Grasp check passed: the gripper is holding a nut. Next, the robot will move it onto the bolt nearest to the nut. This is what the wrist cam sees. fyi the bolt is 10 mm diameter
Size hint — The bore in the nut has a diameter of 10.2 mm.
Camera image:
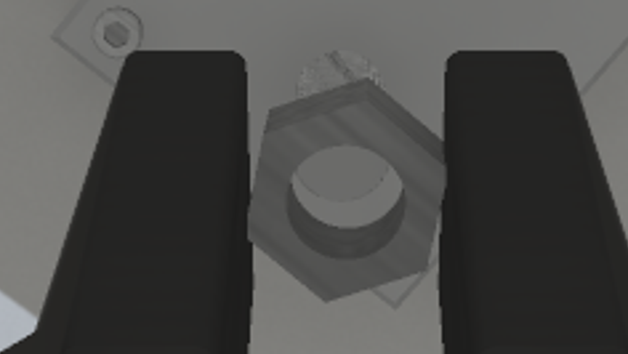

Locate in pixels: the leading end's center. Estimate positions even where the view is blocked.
[347, 173]
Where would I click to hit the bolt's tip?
[341, 153]
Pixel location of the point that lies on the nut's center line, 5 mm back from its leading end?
[346, 190]
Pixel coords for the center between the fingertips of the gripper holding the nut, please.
[345, 176]
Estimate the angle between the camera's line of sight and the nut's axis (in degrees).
17
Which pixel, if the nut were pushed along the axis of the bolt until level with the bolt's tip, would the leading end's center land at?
[347, 149]
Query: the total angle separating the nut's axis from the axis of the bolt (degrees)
3
